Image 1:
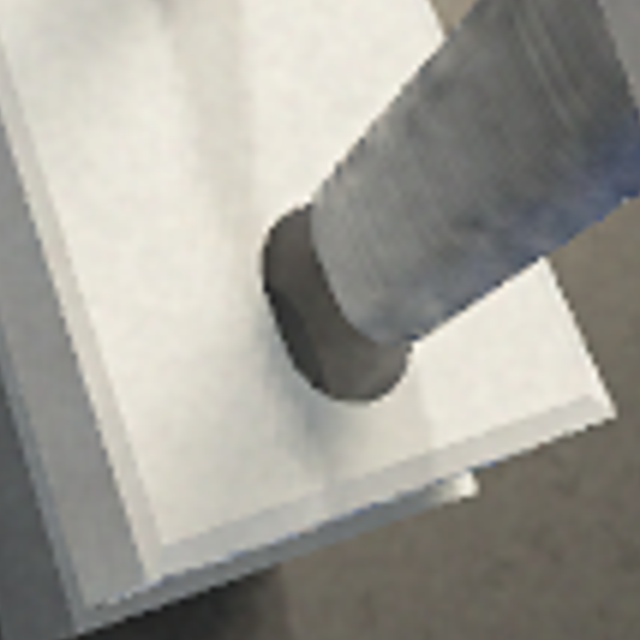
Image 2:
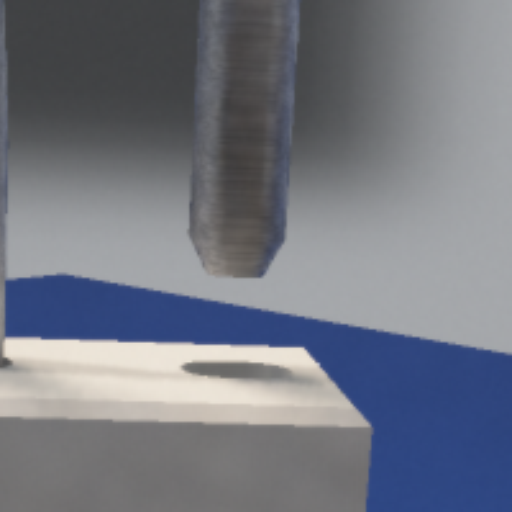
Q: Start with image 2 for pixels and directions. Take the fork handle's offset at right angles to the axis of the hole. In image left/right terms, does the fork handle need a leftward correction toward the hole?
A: No
